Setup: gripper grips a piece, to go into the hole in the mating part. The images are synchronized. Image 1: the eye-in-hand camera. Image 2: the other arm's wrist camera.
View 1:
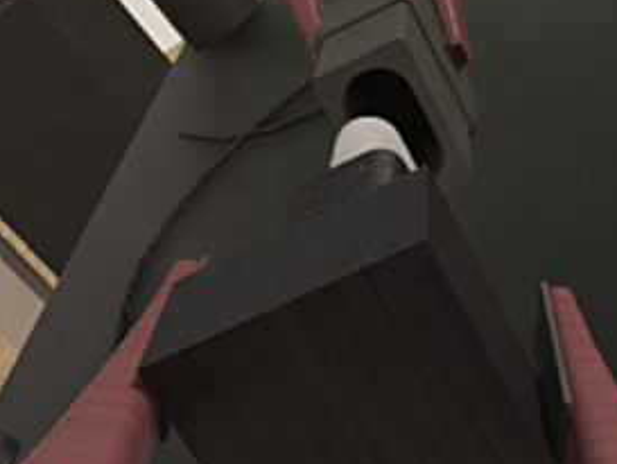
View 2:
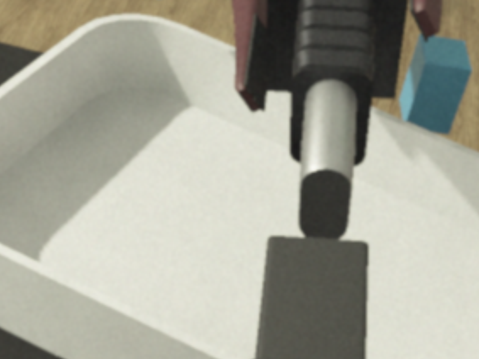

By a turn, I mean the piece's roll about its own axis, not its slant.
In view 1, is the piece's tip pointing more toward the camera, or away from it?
away
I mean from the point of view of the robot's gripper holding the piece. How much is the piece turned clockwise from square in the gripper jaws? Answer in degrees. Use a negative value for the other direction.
-31
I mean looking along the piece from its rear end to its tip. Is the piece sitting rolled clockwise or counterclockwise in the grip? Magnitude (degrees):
31 degrees counterclockwise
